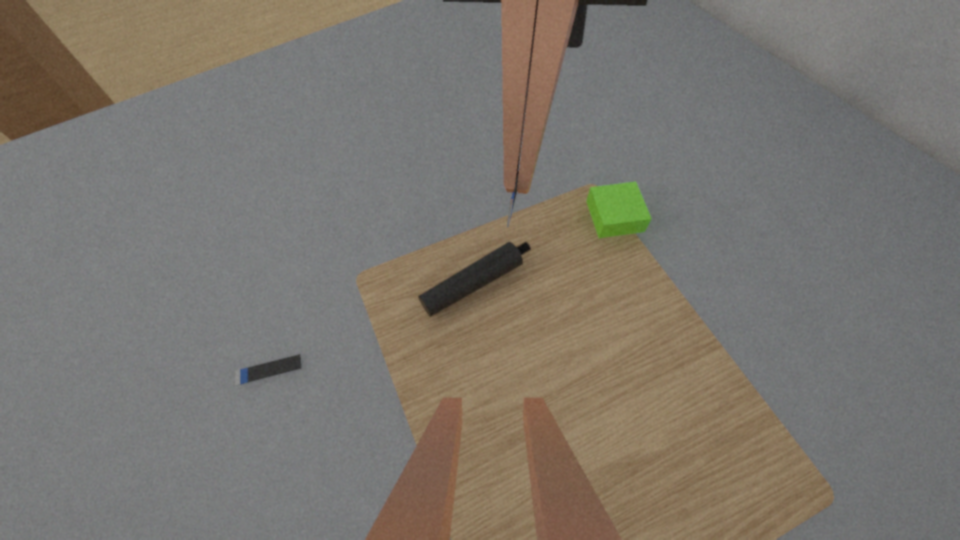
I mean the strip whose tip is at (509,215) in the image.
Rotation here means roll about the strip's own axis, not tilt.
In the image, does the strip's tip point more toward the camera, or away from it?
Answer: toward
